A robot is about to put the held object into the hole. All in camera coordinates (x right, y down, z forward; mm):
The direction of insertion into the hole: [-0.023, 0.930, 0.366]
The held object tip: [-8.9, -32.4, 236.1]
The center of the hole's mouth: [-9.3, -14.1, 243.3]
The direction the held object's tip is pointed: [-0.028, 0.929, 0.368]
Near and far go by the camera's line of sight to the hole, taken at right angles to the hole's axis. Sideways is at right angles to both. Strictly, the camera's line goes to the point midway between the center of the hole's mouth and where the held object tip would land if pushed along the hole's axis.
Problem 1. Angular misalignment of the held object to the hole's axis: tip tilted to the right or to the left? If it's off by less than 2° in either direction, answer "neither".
neither
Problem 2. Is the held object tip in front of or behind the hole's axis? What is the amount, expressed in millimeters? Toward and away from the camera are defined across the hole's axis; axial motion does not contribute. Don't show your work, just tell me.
0.0 mm
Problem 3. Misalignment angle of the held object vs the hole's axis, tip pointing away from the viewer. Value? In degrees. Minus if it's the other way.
0
